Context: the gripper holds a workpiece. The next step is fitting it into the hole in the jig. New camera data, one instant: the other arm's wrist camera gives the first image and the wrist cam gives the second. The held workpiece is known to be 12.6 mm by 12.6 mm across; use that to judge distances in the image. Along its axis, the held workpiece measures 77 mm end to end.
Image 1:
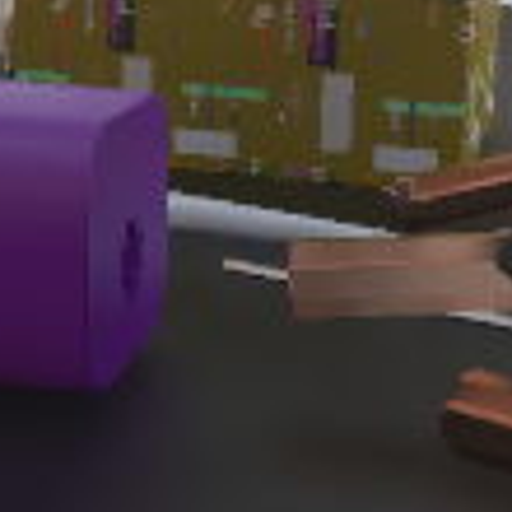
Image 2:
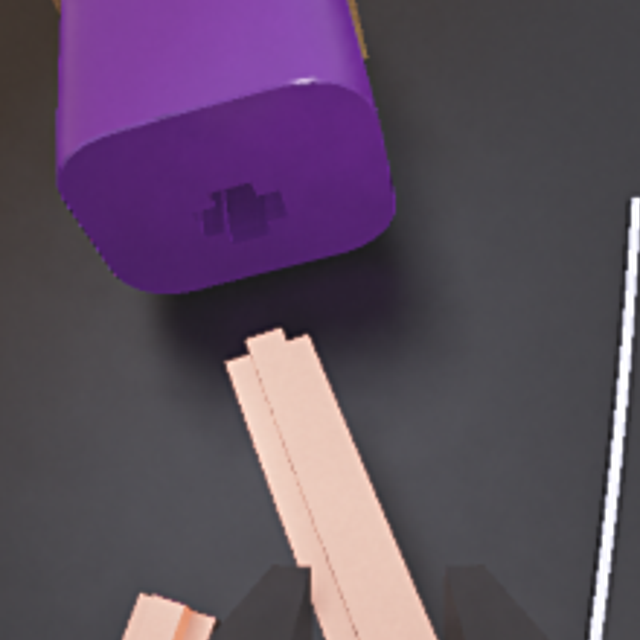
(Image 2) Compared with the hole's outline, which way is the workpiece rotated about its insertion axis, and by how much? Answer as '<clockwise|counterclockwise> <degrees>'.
clockwise 7
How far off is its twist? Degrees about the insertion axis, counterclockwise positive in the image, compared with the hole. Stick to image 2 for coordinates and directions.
-7
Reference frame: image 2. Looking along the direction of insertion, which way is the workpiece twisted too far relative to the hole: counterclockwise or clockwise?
clockwise
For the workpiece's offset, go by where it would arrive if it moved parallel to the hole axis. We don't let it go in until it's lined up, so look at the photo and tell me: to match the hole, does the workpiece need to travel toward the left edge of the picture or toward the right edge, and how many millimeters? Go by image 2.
Toward the left edge, 1 mm
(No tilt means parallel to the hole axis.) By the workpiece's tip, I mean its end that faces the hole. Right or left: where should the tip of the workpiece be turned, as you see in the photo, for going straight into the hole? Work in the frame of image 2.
right
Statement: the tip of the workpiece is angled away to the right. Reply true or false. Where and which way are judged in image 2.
false
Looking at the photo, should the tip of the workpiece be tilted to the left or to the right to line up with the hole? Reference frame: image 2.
To the right.
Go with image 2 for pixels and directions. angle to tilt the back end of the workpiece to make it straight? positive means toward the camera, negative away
-6°
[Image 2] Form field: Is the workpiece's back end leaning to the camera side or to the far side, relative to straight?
The back end leans 6° to the camera side.
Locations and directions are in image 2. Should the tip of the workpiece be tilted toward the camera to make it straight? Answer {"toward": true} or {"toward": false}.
{"toward": true}
